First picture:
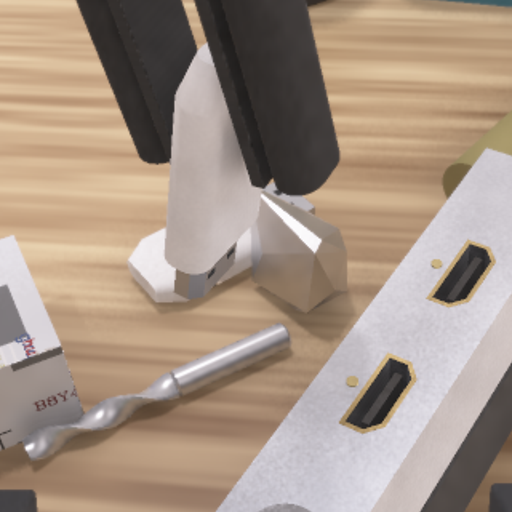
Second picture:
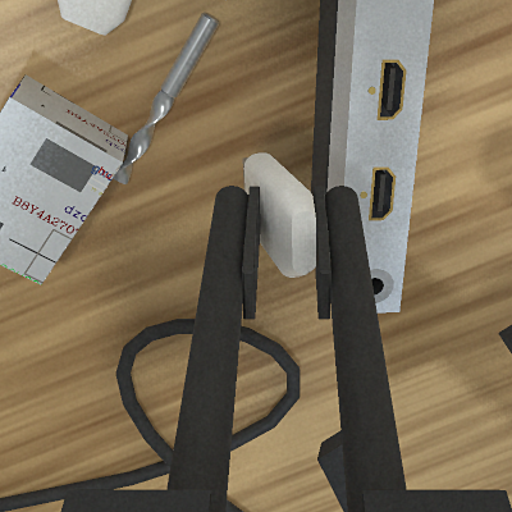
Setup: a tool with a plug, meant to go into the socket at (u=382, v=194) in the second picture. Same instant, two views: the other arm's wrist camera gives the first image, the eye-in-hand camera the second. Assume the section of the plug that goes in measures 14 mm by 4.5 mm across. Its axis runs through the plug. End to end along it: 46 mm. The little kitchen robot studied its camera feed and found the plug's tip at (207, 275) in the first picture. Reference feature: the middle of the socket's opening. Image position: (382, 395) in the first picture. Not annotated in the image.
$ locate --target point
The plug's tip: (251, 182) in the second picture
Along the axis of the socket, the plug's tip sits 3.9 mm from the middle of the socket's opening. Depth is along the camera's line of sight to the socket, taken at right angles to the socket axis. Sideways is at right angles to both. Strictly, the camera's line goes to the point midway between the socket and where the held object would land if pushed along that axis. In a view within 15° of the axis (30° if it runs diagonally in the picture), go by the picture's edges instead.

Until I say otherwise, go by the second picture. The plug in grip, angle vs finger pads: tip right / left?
Left
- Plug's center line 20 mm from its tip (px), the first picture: (218, 184)
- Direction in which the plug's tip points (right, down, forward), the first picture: [-0.14, 0.65, 0.75]
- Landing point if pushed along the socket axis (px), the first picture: (210, 291)
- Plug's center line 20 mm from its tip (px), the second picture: (272, 205)
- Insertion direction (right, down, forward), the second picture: [-0.12, -0.42, 0.90]

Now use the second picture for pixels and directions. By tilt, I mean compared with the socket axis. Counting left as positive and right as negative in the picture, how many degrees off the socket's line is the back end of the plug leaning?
-11°

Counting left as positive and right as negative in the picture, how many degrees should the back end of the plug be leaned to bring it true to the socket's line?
11°

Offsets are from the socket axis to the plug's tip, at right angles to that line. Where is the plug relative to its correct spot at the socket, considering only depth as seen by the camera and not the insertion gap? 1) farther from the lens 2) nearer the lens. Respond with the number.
2

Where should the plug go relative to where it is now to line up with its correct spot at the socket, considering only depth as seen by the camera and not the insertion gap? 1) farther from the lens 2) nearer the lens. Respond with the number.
1

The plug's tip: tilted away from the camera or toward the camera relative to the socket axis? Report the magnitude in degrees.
3° away

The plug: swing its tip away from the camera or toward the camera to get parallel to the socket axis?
Toward
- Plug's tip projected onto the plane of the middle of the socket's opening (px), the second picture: (250, 176)
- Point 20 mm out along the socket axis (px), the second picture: (400, 226)
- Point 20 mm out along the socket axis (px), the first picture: (382, 307)
